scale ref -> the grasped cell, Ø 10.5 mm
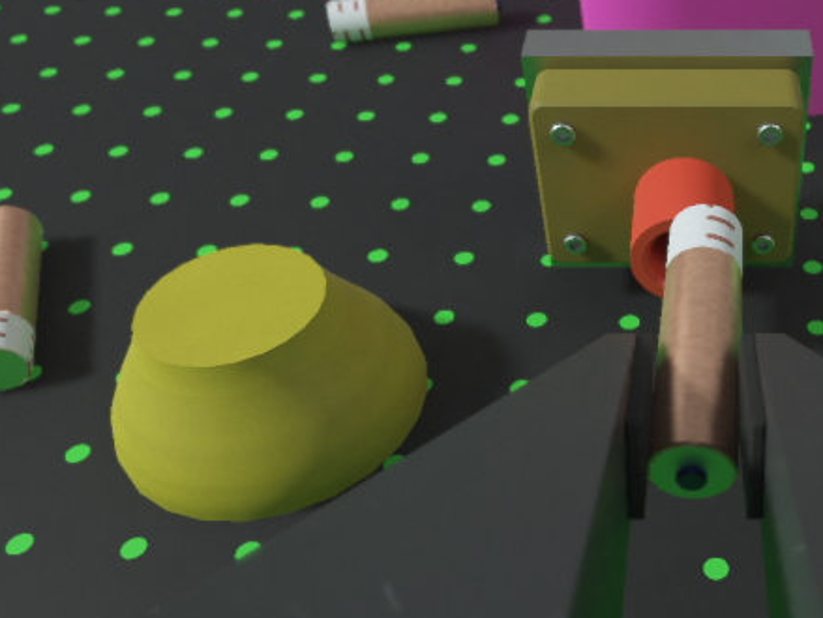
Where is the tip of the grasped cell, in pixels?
(706, 232)
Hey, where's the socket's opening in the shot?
(683, 261)
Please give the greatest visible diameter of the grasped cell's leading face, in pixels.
69 px
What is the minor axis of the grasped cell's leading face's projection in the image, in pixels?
55 px
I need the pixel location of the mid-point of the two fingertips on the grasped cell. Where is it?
(695, 376)
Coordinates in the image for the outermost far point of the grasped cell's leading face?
(706, 259)
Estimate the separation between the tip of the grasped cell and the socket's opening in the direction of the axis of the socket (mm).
9.7 mm
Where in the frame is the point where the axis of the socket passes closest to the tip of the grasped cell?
(682, 301)
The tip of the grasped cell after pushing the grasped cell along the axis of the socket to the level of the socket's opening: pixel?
(705, 193)
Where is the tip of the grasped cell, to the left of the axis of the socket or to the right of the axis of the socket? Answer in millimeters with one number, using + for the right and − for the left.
+3.6
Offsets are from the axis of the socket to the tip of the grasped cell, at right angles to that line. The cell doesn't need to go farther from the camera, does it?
Yes, it does.
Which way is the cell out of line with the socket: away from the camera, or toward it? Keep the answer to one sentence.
It is out of line toward the camera.
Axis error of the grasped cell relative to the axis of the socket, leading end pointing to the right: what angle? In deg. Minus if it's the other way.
+2.6
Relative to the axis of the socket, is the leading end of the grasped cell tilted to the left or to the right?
right
